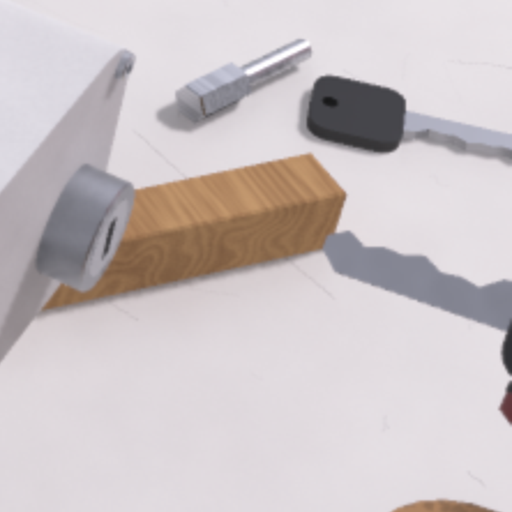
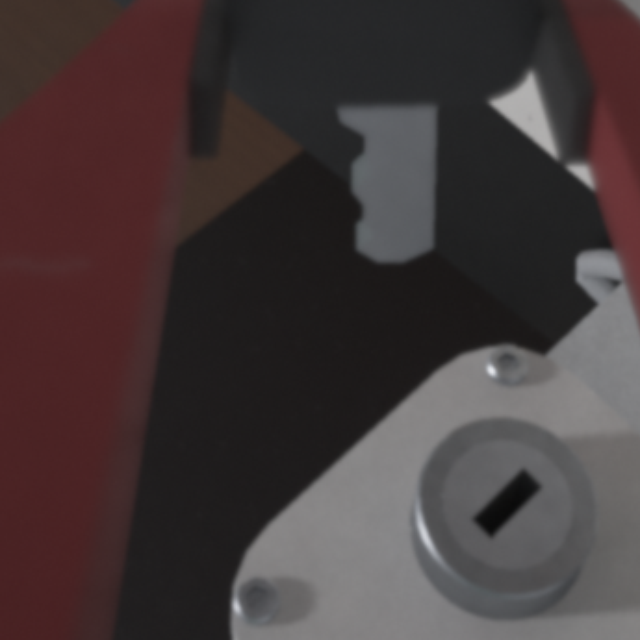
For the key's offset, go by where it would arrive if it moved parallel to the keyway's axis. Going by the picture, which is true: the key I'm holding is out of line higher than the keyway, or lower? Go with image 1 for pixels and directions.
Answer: higher
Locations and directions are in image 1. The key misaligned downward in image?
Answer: No
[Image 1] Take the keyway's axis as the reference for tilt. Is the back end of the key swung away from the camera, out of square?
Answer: No
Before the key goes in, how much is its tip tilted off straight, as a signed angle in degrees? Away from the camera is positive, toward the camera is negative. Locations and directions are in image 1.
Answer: +4.1°
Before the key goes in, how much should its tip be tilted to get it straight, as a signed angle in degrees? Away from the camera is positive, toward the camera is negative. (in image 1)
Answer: -4.1°
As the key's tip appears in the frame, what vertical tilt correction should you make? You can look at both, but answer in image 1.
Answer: Tip tilted up
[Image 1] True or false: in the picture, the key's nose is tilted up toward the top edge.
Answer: False
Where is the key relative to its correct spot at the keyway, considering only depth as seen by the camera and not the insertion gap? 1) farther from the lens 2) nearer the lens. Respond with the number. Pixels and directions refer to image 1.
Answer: 1
